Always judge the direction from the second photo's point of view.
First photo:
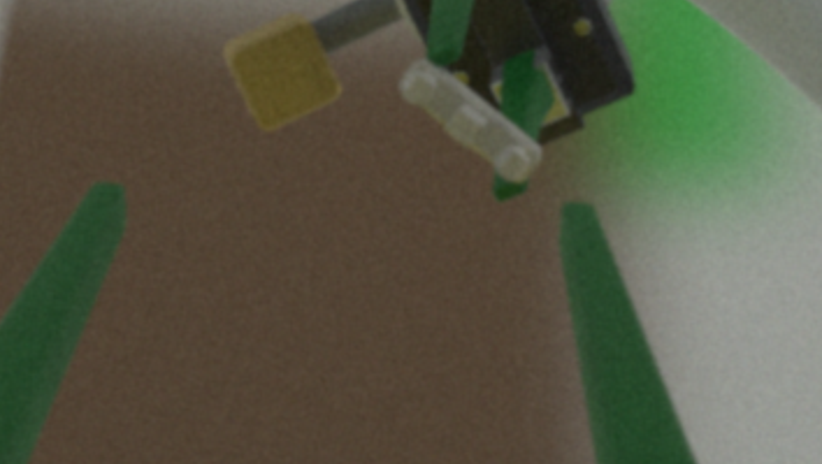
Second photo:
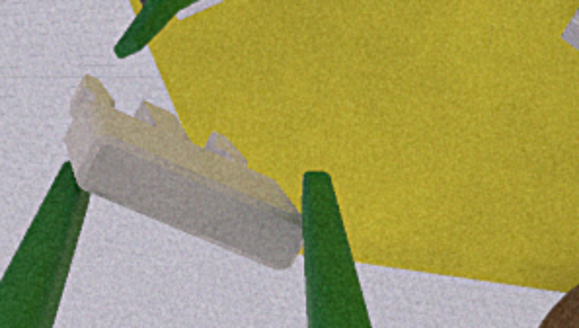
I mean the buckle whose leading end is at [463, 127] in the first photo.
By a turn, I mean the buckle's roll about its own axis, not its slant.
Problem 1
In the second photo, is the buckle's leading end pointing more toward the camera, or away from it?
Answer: Away
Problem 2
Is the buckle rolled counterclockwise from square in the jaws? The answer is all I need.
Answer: No
